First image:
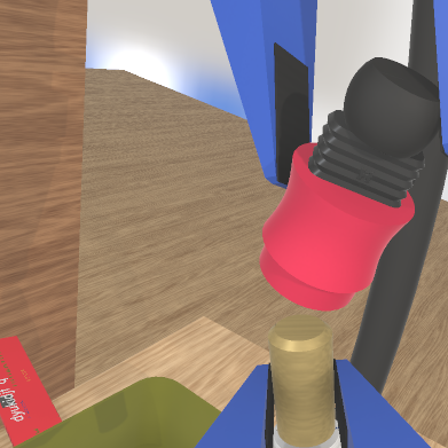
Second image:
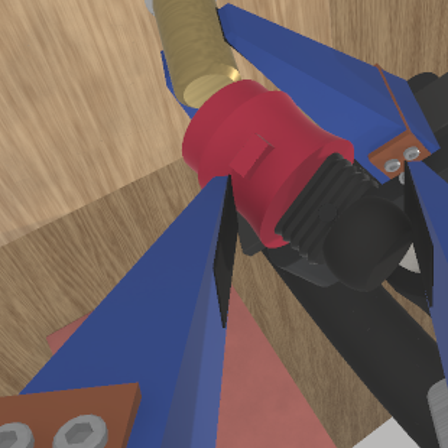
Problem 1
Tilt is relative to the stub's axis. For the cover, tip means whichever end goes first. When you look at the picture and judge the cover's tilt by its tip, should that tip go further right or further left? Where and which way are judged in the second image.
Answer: The tip should go further right.
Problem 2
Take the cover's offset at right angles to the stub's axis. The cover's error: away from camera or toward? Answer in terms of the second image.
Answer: Toward the camera.
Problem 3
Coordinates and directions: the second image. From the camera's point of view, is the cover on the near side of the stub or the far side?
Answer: The near side.
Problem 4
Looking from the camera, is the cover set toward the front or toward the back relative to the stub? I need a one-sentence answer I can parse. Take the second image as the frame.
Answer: It is set toward the front.
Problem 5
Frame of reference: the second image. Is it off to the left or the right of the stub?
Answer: right
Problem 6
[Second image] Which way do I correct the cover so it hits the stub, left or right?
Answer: left
